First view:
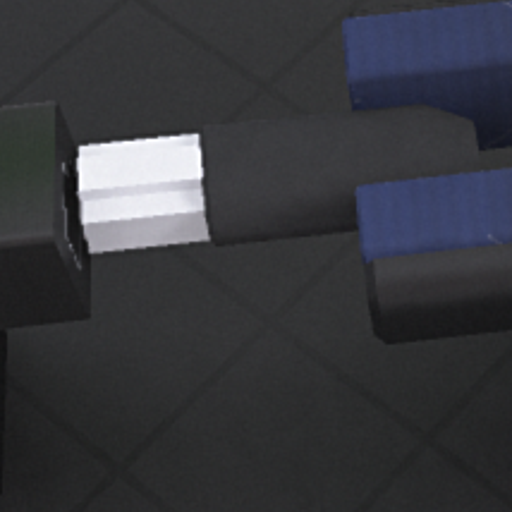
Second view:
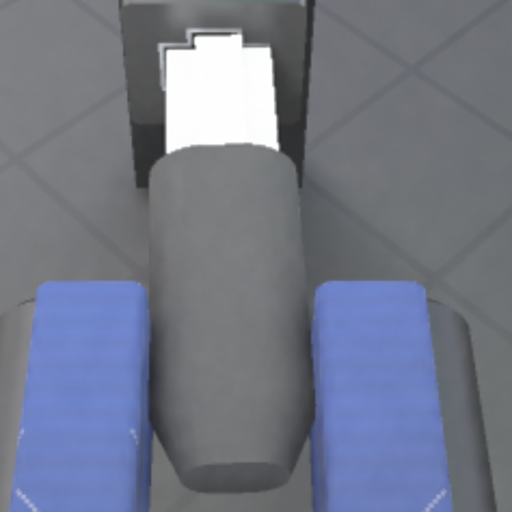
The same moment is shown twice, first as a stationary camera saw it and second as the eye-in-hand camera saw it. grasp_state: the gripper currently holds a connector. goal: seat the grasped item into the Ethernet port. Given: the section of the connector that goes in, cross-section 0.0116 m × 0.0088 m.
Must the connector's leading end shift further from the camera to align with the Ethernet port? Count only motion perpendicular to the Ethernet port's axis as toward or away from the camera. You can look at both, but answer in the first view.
Yes
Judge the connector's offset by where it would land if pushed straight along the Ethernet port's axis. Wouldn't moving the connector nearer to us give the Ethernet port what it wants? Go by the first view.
No
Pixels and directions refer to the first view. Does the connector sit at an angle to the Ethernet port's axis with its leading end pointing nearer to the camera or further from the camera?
Nearer
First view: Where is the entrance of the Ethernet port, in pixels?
[73, 211]
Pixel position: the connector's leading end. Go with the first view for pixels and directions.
[83, 199]
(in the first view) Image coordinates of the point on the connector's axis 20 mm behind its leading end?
[246, 182]
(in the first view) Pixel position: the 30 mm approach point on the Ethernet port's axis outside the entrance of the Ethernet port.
[314, 183]
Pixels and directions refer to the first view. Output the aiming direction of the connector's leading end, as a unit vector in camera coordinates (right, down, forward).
[-0.99, 0.11, -0.12]
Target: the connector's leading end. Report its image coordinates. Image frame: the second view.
[218, 67]
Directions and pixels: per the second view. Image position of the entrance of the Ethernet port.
[214, 67]
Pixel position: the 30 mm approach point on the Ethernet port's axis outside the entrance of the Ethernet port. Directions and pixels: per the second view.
[212, 279]
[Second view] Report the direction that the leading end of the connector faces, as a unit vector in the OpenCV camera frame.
[-0.04, -0.79, 0.61]
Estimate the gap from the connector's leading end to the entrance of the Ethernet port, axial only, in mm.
2
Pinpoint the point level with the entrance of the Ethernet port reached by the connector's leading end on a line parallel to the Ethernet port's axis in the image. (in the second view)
[218, 57]
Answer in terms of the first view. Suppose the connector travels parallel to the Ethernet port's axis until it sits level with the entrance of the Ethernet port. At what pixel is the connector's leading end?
[70, 201]
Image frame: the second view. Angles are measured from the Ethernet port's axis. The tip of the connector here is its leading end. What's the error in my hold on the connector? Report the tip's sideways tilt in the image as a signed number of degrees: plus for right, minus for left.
-2°
